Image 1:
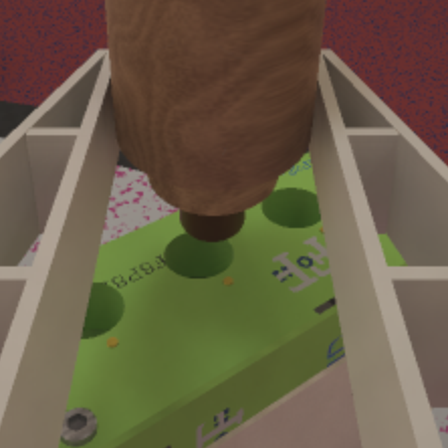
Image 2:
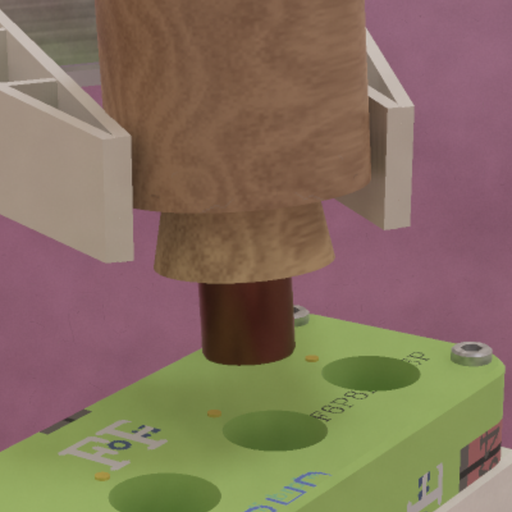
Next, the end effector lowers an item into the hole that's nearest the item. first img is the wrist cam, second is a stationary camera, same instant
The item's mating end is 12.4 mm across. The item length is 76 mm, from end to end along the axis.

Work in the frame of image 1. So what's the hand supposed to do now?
Tilt the item's back end 5° to the far side, pivoting on its lower end. Shift the item 2.7 mm left and 2.4 mm to the far side. Then push it straight in.
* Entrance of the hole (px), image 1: x=198, y=253
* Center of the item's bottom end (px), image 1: x=212, y=219
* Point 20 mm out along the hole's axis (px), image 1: x=197, y=172
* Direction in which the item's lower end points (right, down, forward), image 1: [-0.02, 0.82, 0.58]
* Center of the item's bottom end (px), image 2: x=249, y=353
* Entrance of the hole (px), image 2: x=274, y=430
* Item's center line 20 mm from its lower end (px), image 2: x=240, y=206
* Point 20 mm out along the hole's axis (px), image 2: x=274, y=290
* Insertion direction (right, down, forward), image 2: [0.05, 0.93, 0.36]
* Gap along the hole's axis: 10.7 mm
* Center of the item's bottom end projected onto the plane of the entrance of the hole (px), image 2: x=249, y=426
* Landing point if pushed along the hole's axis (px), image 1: x=212, y=261
